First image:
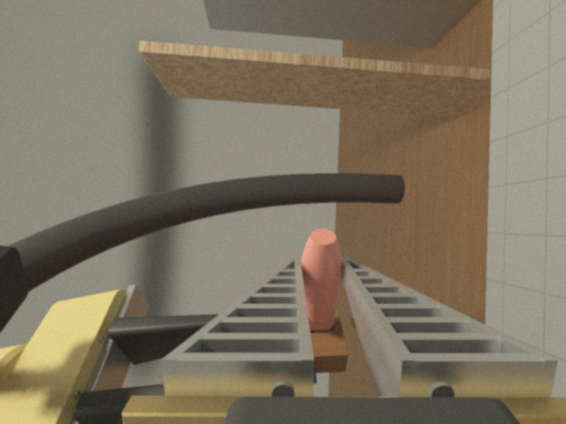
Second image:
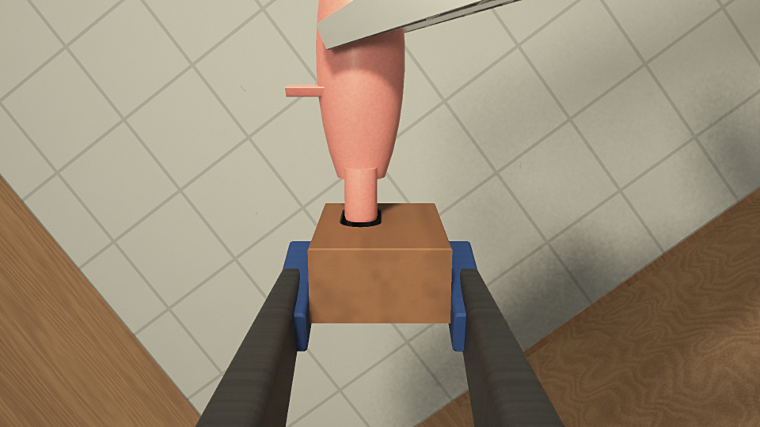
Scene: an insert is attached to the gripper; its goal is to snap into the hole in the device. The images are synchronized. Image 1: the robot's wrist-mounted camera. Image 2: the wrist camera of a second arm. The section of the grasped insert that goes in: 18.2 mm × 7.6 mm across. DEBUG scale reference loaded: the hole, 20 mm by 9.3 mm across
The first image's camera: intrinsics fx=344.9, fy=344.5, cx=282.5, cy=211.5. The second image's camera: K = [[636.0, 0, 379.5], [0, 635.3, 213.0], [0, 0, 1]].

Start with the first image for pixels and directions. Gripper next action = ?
It's lined up and straight, so guide it straight in.
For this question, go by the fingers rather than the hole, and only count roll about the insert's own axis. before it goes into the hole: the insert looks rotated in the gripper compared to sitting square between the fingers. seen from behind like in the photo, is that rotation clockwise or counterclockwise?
counterclockwise
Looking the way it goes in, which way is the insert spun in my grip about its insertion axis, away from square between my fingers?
Counterclockwise
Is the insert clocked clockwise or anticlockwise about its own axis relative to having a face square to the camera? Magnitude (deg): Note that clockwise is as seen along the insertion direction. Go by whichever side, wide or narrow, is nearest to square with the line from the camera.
Anticlockwise, 10°
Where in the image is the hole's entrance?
[316, 325]
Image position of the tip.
[317, 324]
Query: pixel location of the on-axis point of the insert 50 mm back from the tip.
[321, 258]
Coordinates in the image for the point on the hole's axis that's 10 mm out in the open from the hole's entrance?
[316, 313]
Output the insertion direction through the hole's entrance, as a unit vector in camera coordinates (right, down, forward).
[0.01, 0.82, 0.57]
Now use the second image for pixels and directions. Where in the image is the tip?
[361, 213]
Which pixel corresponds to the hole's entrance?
[361, 216]
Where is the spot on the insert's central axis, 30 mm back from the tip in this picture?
[360, 87]
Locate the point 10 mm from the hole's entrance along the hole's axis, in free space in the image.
[361, 175]
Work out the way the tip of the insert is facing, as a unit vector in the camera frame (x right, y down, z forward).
[0.00, 0.97, 0.24]
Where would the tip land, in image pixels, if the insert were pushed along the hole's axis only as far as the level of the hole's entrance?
[361, 215]
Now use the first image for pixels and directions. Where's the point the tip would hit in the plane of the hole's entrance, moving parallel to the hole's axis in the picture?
[317, 325]
